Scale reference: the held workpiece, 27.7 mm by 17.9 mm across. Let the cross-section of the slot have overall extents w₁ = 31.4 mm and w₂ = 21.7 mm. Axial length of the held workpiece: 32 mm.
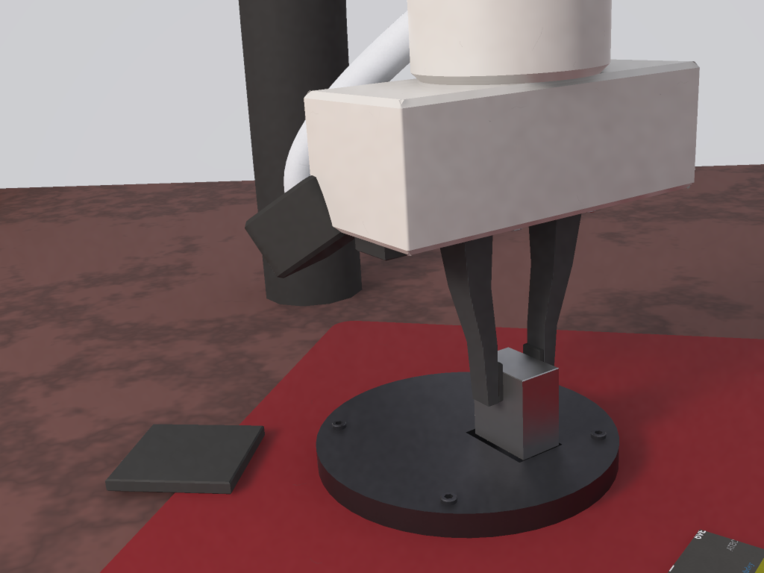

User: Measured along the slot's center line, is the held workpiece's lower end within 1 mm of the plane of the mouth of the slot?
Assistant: yes

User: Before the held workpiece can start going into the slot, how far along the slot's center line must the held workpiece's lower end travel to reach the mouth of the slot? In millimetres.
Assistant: 0.2 mm

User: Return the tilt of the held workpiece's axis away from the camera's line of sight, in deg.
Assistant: 62

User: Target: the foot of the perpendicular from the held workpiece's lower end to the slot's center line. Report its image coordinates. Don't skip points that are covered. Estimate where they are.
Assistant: (513, 437)

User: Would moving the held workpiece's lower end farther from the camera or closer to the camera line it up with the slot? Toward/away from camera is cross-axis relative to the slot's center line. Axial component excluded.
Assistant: farther

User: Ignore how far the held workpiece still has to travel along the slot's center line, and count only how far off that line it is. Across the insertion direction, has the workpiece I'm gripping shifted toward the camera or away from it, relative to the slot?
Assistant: It has shifted toward the camera.

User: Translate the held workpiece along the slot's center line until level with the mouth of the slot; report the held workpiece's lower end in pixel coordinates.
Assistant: (516, 440)

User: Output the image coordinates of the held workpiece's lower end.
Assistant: (516, 439)

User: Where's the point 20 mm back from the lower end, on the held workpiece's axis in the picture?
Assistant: (515, 392)

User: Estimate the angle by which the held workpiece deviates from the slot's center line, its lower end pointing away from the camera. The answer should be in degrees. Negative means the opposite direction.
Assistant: 0

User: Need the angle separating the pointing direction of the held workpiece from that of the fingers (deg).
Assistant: 0

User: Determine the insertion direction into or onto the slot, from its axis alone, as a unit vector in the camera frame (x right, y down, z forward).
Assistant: [0.06, 0.95, 0.30]
